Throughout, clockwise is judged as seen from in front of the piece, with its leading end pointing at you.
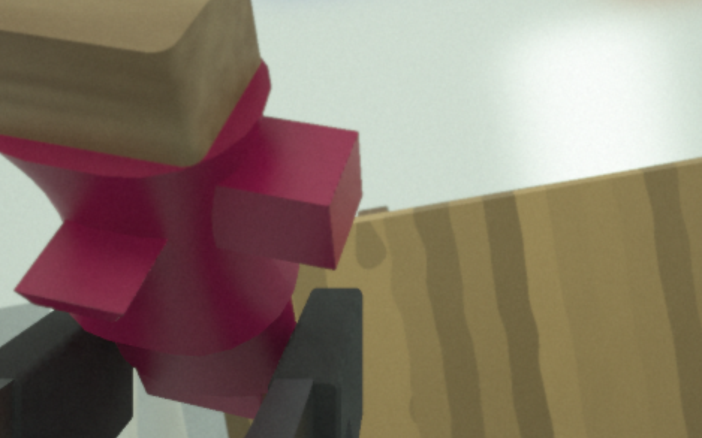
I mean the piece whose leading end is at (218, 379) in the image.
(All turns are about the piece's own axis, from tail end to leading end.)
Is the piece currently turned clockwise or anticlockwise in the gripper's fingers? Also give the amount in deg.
Anticlockwise, 13°

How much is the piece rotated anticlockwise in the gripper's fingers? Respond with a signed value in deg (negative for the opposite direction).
13
